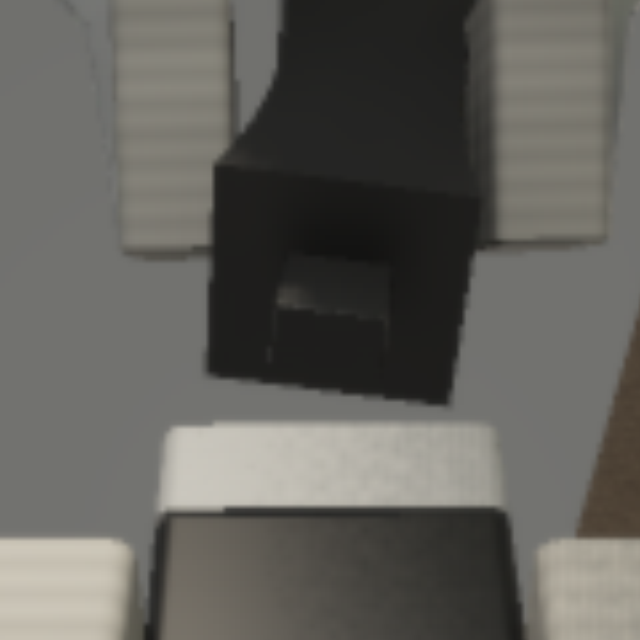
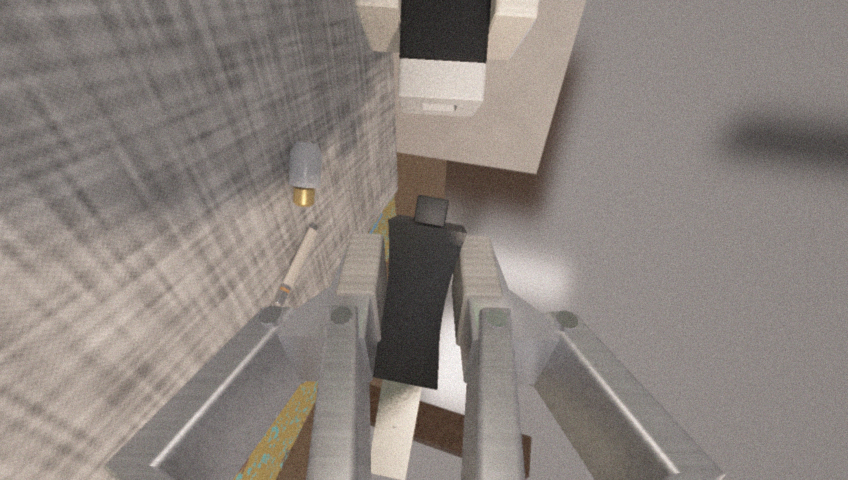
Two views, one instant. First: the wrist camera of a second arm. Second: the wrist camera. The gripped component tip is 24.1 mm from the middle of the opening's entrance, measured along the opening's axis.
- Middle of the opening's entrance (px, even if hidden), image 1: (331, 530)
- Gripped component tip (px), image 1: (327, 343)
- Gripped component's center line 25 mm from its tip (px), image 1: (357, 182)
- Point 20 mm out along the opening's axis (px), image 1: (329, 355)
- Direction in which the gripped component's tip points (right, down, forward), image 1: [-0.10, 0.67, -0.74]
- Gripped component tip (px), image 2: (433, 197)
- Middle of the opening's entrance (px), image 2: (438, 107)
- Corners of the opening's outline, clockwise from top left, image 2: (421, 103), (457, 105), (455, 111), (421, 109)
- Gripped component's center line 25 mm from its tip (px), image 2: (419, 280)
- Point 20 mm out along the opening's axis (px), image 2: (434, 182)
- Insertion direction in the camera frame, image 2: [0.05, -0.99, -0.15]
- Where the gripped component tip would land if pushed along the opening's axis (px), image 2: (438, 109)
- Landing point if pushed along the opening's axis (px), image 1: (330, 550)
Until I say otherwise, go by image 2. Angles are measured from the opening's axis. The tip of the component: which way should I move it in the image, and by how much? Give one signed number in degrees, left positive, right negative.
6.4°
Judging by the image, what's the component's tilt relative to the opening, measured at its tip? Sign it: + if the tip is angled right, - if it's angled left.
6.4°
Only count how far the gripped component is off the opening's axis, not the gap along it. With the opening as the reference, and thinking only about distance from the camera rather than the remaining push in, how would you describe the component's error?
Further from the camera than the target
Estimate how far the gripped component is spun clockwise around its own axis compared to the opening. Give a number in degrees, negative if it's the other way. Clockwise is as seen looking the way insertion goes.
-4.7
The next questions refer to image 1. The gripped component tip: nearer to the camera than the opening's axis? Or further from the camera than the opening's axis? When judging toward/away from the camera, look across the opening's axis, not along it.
Further
